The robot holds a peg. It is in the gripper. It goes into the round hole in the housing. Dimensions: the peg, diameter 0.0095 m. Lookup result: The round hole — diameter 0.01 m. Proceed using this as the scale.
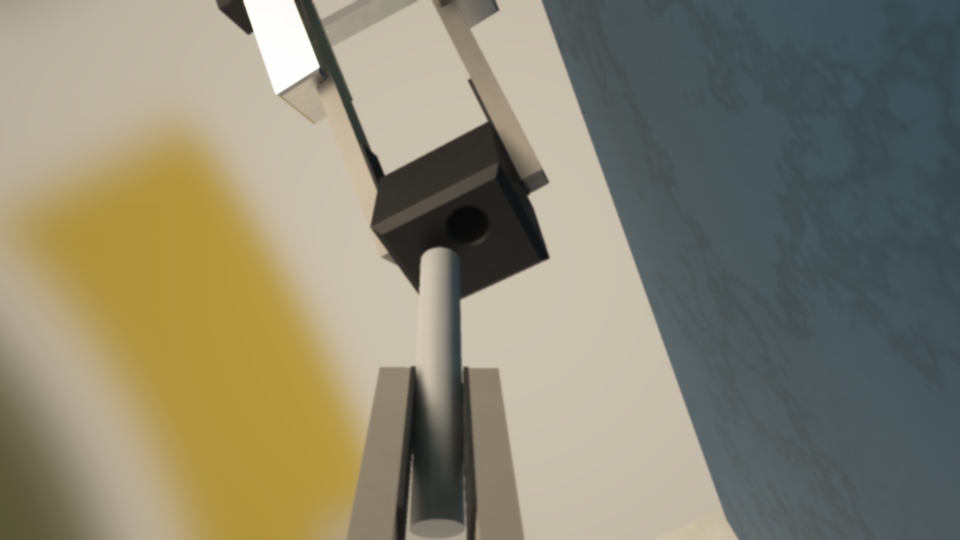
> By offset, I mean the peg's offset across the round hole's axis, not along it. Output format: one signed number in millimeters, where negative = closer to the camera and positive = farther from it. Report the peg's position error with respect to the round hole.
7
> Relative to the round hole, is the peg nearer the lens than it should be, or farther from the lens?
Farther
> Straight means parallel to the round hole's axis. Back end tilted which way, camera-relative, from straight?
Away from the camera.
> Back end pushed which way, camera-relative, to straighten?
Toward the camera.
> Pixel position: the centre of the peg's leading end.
[440, 261]
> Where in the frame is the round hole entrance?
[468, 226]
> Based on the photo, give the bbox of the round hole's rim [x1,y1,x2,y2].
[447, 208, 488, 244]
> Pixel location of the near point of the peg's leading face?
[439, 247]
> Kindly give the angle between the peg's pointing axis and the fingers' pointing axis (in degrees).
24°
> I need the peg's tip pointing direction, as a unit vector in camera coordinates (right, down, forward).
[-0.04, -0.73, 0.68]
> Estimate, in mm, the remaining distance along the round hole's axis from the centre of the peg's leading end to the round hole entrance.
4 mm
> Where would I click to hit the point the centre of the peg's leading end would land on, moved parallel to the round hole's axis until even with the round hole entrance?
[440, 253]
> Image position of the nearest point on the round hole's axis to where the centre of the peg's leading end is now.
[468, 234]
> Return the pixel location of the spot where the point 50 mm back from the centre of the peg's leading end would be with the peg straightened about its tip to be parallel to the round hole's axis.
[443, 416]
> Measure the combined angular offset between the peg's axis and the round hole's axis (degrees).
15°
